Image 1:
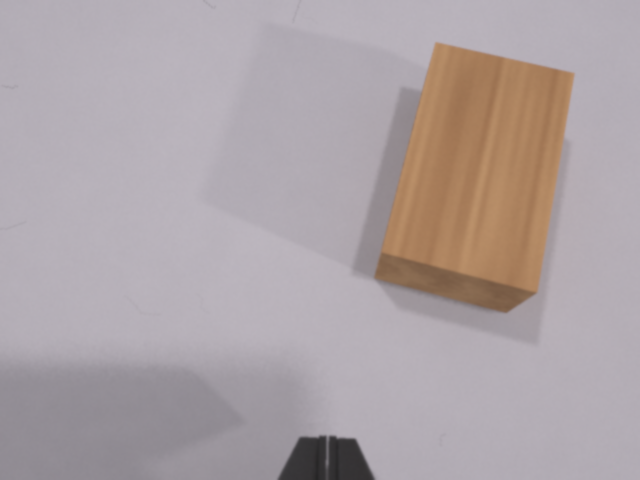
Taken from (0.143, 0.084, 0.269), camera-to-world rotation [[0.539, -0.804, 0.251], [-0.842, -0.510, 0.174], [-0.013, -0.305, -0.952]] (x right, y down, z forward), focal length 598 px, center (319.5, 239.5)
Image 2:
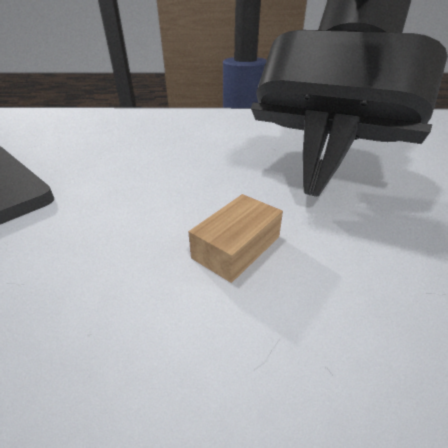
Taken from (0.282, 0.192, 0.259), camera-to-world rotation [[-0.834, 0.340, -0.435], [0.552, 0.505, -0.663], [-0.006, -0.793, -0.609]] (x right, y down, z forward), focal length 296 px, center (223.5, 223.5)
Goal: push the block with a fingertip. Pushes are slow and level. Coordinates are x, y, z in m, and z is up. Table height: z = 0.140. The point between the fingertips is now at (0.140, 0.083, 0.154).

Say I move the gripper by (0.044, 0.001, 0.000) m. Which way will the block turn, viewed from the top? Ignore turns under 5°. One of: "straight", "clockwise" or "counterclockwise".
straight

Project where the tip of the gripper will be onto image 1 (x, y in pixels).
(439, 250)
